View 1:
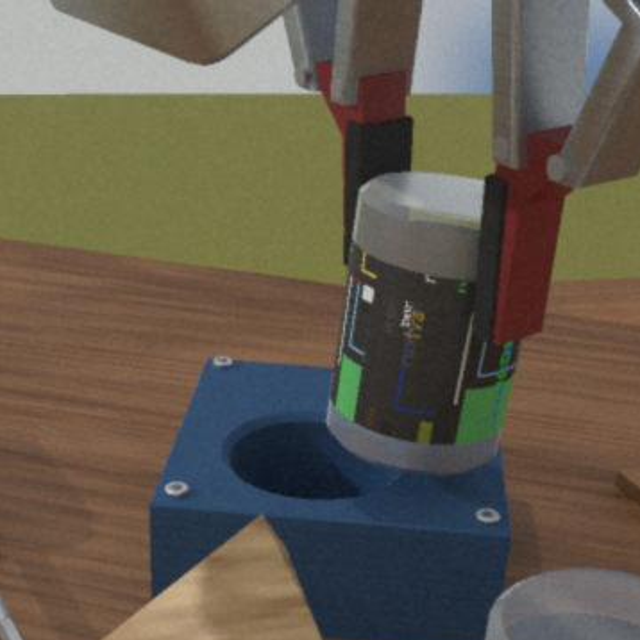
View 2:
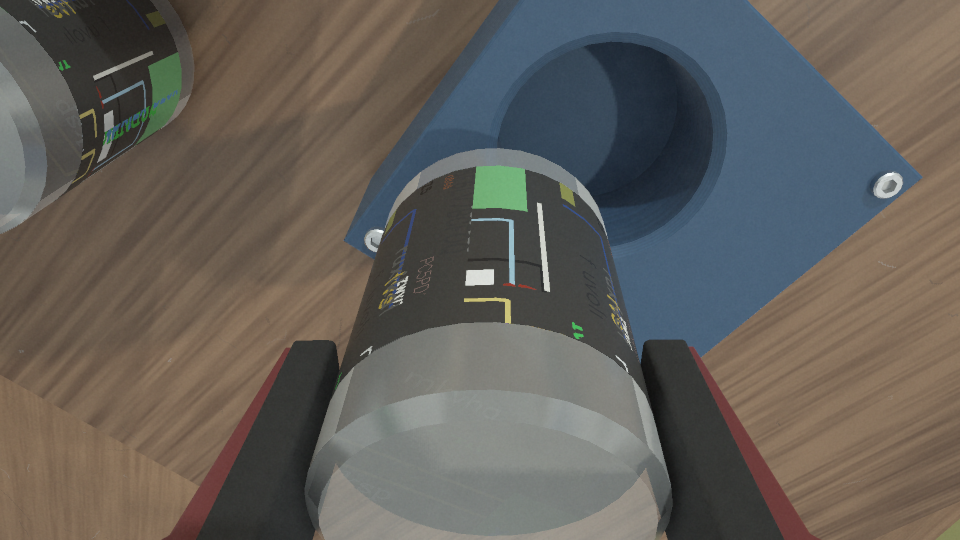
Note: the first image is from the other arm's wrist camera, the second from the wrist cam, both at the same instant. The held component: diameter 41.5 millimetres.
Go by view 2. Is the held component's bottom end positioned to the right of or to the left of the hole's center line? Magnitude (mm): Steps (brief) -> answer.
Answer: Leading end at (495, 244), hole at (605, 158)
Gap along the axis ≈ 11.3 mm
Pushed straight in, it lands at (494, 217)
Its miss has a component of 119.7 px left
Scale that way ≈ 4.99 px/mm
Offset = 119.7 / 4.99 = 24.0 mm
=> Left, 24.0 mm
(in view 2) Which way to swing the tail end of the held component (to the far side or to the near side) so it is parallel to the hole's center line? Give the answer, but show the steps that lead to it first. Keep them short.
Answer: Leading end at (495, 244)
50 mm back along its center line: (488, 467)
If it were straight, that would be at (496, 448)
The difference has a component of 19.4 px to the far side
At about 5.83 px/mm, that's 19.4 / 5.83 = 3.3 mm
Its tail end leans asin(3.3 / 50) = 4° that way, so its leading end points to the near side
=> Near side
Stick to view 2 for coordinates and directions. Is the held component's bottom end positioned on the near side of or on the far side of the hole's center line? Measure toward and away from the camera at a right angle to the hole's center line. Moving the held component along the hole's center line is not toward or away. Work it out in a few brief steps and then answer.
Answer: View 2: leading end at (495, 244), hole at (605, 158)
View 1: leading end at (411, 437), hole at (313, 452)
Let g be the gap along the axis, d the offset away from view 2's camera, and s the offset to the right in view 2
s ≈ -24.0 mm
In view 2 it looks 6.0 mm out along the axis: 0.4 g + 0.89 d + 0.23 s = 6.0
In view 1 it looks 5.0 mm out along the axis: 0.88 g + 0.35 d + 0.32 s = 5.0
Solving: g = 11.3 mm, d = 7.9 mm
=> Far side
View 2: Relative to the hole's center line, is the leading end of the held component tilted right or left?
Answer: Right
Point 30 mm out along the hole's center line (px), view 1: (320, 342)
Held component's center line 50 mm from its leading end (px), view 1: (448, 234)
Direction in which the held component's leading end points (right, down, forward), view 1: [-0.12, 0.86, 0.50]
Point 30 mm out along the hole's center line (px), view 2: (636, 229)
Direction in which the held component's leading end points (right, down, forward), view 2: [0.02, -0.58, 0.82]
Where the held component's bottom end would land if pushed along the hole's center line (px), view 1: (406, 478)
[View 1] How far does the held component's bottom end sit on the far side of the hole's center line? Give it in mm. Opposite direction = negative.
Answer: -9.3
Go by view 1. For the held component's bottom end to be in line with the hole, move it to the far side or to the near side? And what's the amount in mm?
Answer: Far side, 9.3 mm
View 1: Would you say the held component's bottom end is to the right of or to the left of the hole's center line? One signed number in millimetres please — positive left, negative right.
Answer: -23.5
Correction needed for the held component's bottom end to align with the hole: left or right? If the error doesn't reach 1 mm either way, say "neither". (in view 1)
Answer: Left
